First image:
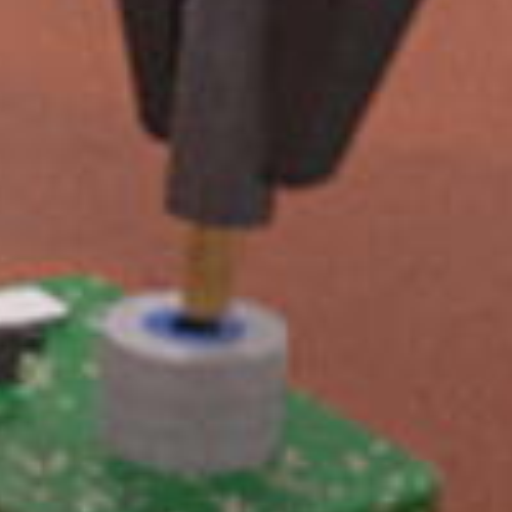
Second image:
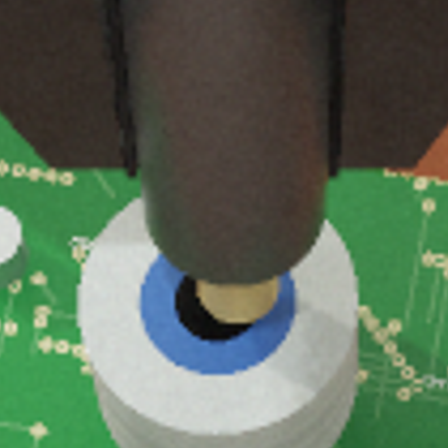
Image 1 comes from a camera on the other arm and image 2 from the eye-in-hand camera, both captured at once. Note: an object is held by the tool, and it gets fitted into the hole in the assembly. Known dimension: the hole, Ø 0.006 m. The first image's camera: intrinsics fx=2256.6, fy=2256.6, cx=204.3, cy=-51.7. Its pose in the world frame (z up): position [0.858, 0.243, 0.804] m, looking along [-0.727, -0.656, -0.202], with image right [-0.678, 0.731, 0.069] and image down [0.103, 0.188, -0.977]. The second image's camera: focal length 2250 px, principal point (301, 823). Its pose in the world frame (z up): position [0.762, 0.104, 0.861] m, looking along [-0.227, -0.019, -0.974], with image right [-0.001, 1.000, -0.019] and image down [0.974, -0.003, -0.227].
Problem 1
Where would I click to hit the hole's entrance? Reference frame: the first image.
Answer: (194, 326)
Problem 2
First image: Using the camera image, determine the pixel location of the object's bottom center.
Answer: (204, 313)
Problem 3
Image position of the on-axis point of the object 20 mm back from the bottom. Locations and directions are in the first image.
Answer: (229, 127)
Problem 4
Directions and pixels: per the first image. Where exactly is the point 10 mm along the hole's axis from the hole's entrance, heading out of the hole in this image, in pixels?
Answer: (201, 234)
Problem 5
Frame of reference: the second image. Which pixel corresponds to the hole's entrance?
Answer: (217, 301)
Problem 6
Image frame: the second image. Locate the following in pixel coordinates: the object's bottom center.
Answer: (238, 293)
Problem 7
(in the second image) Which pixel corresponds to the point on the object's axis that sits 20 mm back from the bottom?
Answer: (231, 121)
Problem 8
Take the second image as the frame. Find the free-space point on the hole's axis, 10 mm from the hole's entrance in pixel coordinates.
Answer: (209, 231)
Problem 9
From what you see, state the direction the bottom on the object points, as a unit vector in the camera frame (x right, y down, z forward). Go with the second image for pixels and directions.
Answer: [0.00, 0.29, 0.96]
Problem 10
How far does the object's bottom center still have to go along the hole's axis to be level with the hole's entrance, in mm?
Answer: 1.9 mm
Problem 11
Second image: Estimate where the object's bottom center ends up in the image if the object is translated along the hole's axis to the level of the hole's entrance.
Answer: (239, 305)
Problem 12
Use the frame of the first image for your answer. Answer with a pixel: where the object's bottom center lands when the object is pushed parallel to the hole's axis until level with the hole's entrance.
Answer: (203, 331)
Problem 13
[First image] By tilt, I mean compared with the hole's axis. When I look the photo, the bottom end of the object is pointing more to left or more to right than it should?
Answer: left
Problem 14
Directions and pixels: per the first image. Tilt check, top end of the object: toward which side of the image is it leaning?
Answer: Right
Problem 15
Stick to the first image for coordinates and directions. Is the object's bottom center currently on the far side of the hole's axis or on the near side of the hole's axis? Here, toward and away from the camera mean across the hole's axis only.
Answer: near side
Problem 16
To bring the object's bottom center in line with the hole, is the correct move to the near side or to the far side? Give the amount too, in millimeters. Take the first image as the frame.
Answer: 1.3 mm to the far side
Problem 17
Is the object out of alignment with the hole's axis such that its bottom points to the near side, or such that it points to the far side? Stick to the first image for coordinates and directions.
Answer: near side
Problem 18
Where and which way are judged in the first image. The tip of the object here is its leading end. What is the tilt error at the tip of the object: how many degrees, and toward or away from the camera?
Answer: 2° toward the camera
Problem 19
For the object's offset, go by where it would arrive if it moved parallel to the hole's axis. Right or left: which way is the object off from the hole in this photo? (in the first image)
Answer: It's off to the right.
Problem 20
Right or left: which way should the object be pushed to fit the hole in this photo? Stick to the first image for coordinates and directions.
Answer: It should be pushed to the left.
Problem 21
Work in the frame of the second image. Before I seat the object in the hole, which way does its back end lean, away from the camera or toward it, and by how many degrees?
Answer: Away from the camera, by 3 degrees.
